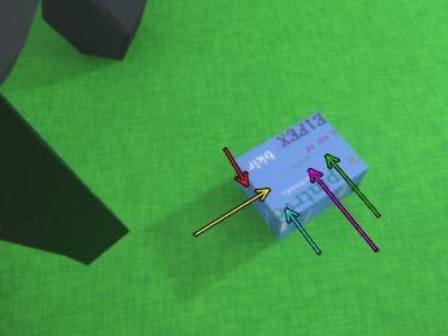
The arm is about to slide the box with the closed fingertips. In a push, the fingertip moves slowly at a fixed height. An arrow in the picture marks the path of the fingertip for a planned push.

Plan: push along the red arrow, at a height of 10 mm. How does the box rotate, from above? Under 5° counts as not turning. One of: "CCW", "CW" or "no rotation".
CCW
